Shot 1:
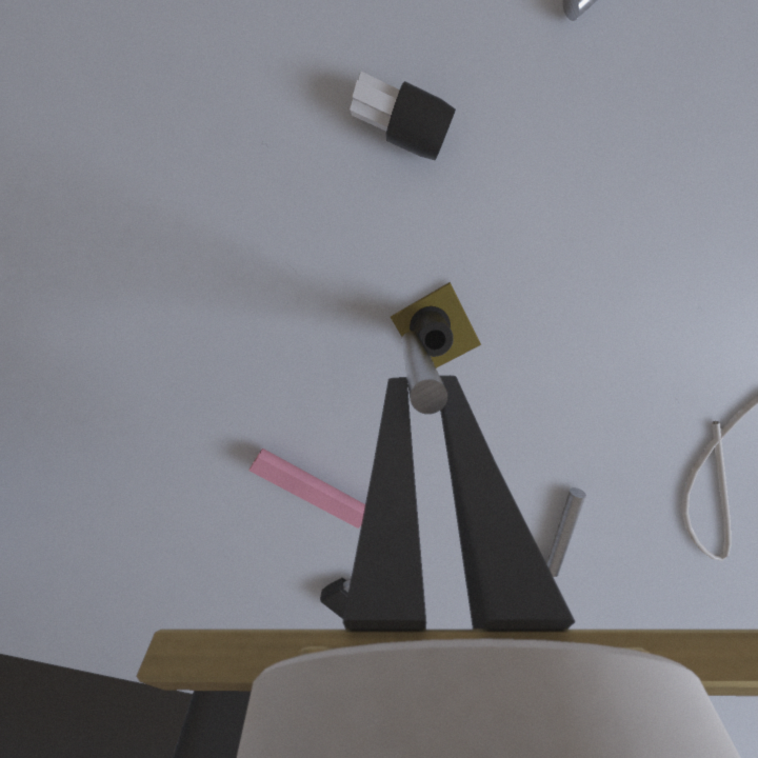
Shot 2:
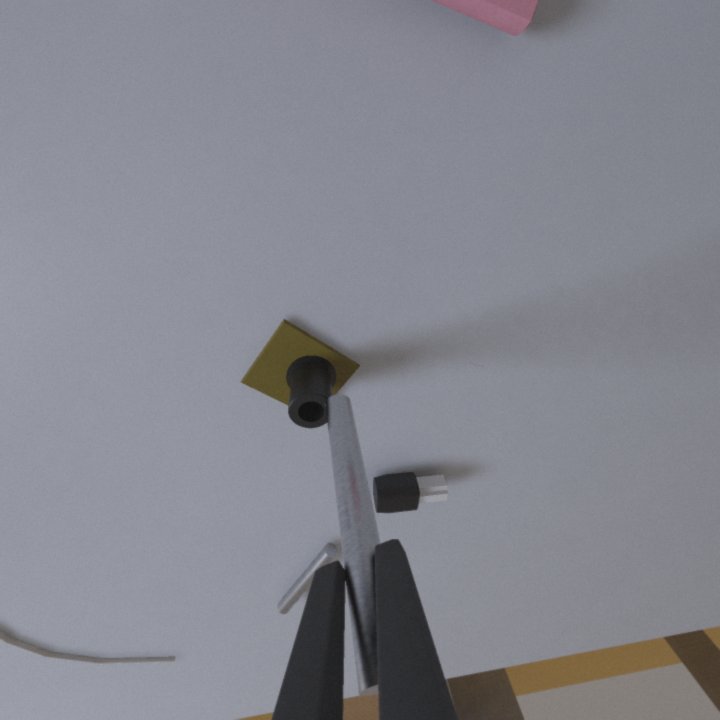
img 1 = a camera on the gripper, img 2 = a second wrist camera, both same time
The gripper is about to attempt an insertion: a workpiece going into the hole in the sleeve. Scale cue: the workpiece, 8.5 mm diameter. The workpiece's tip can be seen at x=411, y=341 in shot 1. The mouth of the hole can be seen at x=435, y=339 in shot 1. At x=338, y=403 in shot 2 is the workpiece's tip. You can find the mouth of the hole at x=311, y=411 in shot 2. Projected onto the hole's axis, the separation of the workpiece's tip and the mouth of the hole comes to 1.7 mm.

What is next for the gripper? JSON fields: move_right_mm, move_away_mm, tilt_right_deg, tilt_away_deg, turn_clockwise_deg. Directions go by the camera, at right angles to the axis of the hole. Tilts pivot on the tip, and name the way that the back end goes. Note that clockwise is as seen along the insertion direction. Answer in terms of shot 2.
{"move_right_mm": -9.0, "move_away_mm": 3.9, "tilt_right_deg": -3, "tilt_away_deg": -6, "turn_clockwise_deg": 0}
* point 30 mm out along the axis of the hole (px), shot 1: x=445, y=366
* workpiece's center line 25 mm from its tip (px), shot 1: x=416, y=355
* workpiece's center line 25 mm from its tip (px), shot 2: x=348, y=469
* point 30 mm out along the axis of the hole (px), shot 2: x=310, y=487
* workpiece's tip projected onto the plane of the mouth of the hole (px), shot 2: x=337, y=400
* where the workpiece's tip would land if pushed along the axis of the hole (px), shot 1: x=411, y=340
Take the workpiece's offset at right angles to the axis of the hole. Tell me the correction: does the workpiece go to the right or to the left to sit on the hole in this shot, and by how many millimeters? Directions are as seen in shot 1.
To the right, 9.4 millimeters
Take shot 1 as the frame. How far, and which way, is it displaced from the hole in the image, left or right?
9.4 mm left
